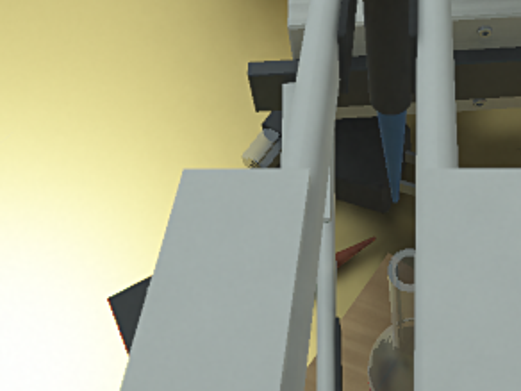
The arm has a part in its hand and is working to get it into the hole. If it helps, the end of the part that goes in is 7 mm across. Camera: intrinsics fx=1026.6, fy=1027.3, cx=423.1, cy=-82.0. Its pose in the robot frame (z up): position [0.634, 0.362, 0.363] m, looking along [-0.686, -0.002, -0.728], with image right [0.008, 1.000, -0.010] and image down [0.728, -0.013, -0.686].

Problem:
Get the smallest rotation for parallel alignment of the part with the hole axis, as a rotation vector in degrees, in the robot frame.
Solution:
[1, 0, 0]
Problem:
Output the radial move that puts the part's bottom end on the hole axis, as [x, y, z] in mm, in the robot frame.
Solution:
[0.9, 2.8, 0.0]
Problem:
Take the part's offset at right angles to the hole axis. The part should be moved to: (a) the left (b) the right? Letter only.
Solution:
b
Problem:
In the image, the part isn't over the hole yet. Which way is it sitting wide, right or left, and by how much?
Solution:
Left, 2.8 mm
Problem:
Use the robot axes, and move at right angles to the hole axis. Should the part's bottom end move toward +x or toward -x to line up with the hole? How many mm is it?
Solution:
+x, 0.9 mm
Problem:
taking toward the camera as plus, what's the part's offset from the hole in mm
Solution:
-1.0 mm
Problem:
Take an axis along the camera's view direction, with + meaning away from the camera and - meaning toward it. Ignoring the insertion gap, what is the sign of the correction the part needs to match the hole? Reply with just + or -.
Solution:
-
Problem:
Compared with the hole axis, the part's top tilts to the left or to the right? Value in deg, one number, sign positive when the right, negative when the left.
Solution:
1
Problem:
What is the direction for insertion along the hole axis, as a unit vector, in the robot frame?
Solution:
[0.00, 0.00, -1.00]
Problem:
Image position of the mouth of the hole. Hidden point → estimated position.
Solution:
(410, 270)
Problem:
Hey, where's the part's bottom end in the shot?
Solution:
(395, 200)
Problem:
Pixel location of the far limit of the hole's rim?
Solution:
(409, 256)
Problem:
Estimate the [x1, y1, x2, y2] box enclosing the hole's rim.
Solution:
[395, 256, 424, 284]
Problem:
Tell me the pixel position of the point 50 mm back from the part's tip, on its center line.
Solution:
(390, 83)
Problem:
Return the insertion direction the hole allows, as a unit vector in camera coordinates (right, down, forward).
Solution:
[0.01, 0.69, 0.73]
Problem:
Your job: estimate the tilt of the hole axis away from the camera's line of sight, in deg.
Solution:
24°
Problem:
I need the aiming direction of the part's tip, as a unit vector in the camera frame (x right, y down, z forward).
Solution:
[0.00, 0.69, 0.73]
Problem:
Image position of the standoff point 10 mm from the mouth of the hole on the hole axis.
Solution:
(409, 253)
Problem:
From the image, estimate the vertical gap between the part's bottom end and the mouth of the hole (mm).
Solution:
37.0 mm
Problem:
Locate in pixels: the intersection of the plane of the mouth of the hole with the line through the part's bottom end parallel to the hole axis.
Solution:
(399, 267)
